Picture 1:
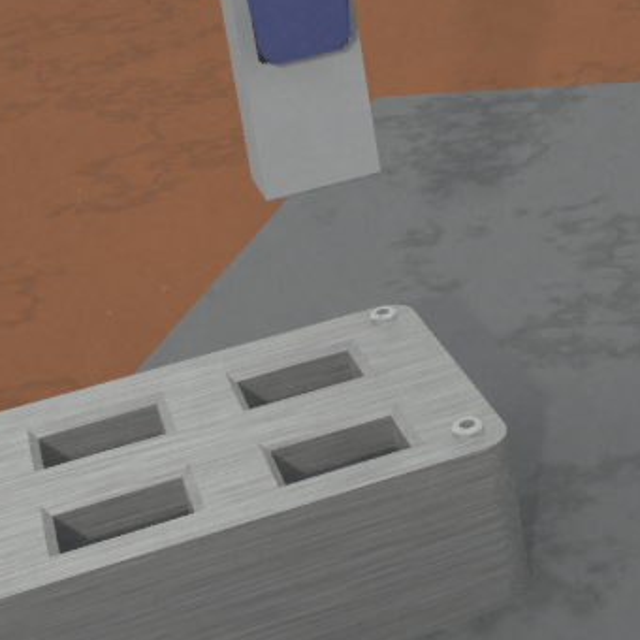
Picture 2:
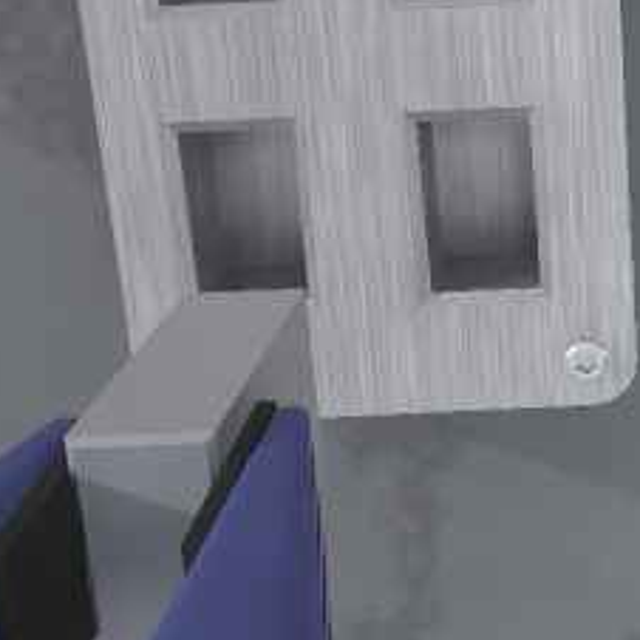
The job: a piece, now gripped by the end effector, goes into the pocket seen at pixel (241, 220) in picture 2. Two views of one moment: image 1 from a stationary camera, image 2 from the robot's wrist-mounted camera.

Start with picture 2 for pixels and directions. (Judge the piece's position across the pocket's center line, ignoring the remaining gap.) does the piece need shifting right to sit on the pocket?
no
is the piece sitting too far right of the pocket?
yes
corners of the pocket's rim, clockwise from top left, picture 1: (268, 442), (388, 406), (412, 441), (286, 480)
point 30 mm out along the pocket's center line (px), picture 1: (306, 252)
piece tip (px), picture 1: (316, 178)
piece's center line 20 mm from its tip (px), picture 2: (201, 477)
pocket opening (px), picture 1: (339, 442)
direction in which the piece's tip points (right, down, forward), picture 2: [0.00, -0.33, 0.94]
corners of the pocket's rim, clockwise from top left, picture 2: (173, 135), (288, 130), (307, 302), (197, 307)
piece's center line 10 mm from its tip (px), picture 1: (305, 115)
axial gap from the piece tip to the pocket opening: 3.73 cm
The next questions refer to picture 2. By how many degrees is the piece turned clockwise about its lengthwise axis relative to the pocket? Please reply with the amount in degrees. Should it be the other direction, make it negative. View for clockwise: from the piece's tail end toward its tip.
0.0
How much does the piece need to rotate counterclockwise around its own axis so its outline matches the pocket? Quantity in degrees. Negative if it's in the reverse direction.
0.0
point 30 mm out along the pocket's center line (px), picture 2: (174, 308)
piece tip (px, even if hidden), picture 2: (258, 383)
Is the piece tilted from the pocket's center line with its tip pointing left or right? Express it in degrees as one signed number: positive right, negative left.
1.4
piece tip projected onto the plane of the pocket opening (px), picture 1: (355, 408)
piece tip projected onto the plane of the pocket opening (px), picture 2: (324, 260)
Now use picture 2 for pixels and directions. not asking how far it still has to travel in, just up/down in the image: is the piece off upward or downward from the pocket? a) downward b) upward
a
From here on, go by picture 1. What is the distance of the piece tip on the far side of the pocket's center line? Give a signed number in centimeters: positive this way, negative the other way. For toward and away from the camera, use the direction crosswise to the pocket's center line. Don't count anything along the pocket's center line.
0.90
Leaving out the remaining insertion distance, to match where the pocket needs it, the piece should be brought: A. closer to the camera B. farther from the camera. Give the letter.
A
